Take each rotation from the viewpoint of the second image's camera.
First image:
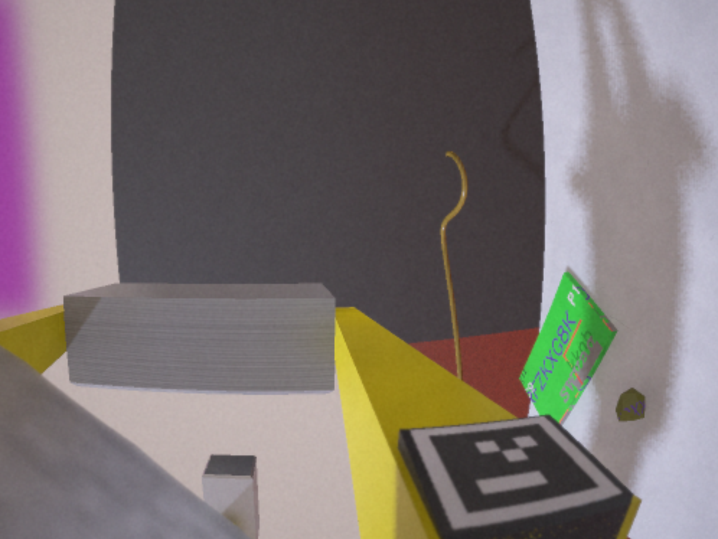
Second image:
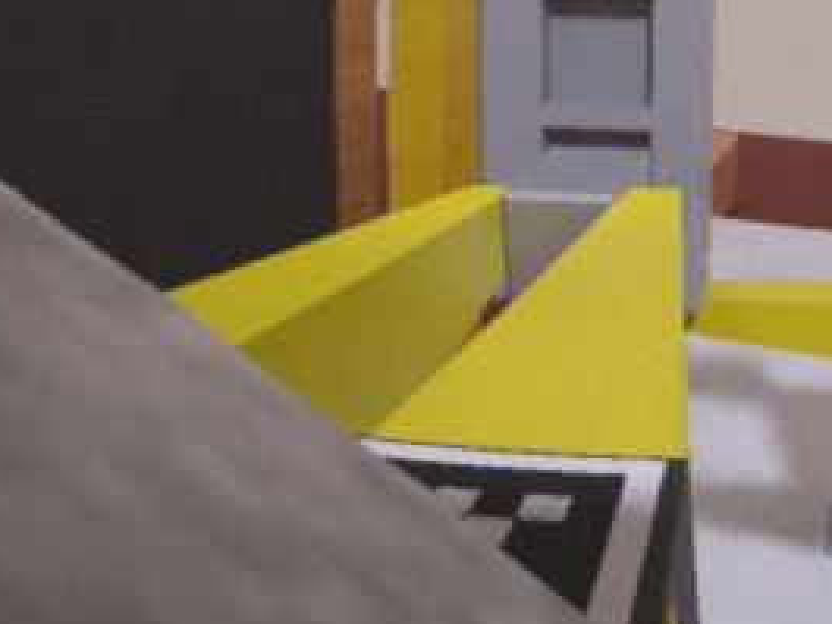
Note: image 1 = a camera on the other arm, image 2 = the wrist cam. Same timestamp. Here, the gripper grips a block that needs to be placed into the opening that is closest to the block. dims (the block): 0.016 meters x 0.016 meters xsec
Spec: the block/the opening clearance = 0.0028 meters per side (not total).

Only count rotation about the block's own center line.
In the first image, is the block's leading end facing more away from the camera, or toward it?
toward
